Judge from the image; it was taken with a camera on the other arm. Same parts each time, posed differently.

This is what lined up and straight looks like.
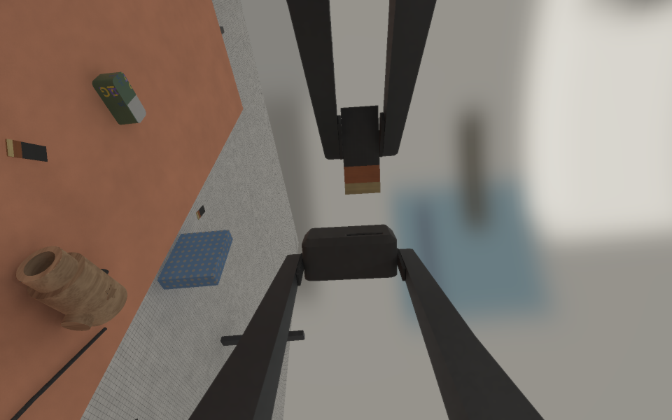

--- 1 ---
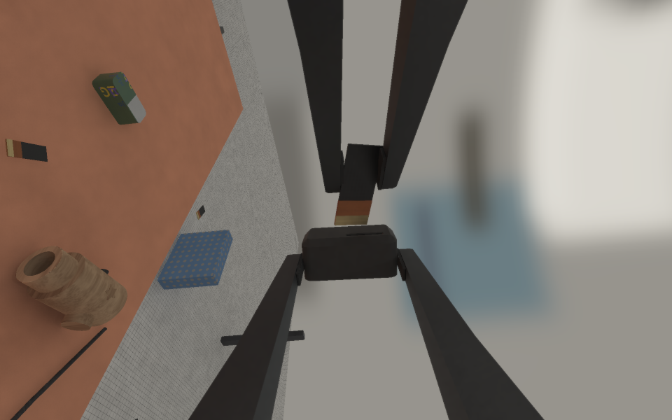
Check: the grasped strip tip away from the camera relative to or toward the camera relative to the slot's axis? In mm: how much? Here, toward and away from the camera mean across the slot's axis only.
Toward, 2 mm

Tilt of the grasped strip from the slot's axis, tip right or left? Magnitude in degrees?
Left, 12.6°

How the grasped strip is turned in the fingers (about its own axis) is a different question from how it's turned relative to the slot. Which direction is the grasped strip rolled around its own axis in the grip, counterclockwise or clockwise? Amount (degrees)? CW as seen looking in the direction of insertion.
Counterclockwise, 12.7°

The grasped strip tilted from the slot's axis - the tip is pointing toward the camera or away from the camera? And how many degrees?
Away, 12.4°
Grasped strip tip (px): (350, 224)
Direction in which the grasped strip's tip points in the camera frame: [-0.15, 0.88, 0.45]

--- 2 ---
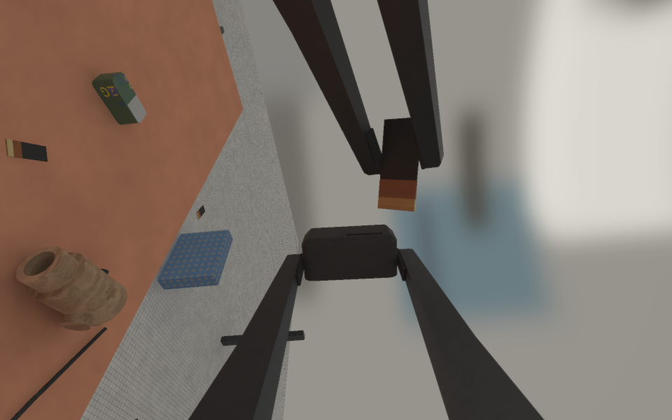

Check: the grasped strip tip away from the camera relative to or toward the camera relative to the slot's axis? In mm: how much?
Toward, 9 mm

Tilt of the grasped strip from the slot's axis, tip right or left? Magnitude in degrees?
Left, 5.7°

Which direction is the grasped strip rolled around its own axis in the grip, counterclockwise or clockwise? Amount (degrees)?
Counterclockwise, 0.9°

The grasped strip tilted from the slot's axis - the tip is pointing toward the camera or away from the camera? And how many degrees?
Toward, 11.4°
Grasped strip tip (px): (395, 209)
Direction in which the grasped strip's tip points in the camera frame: [-0.06, 1.00, 0.07]
